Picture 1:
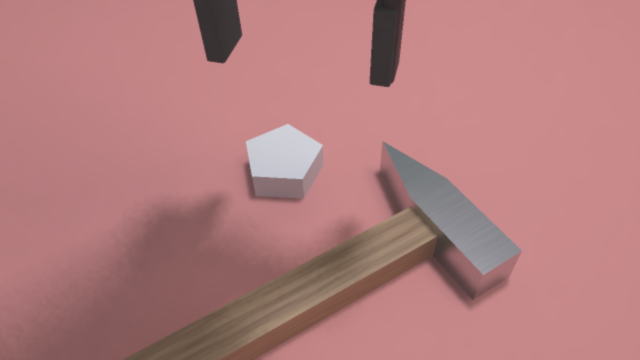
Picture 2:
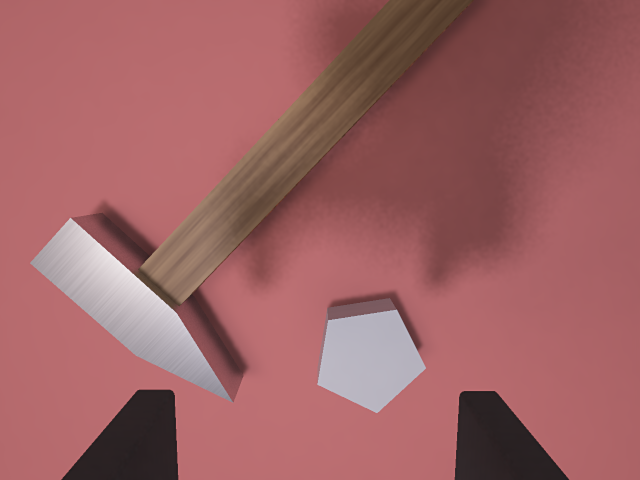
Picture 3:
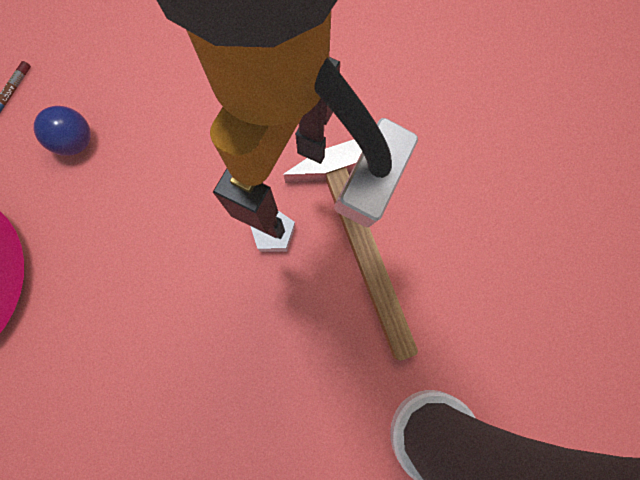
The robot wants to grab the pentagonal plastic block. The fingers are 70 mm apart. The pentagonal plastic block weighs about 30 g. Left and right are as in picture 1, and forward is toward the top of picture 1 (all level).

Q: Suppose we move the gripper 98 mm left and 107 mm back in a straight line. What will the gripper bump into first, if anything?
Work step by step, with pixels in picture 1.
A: Path of the gripper's tip: (302, 58) to (14, 248)
Height above the table: 109 mm to 109 mm
Nothing is in the way.
Answer: Nothing
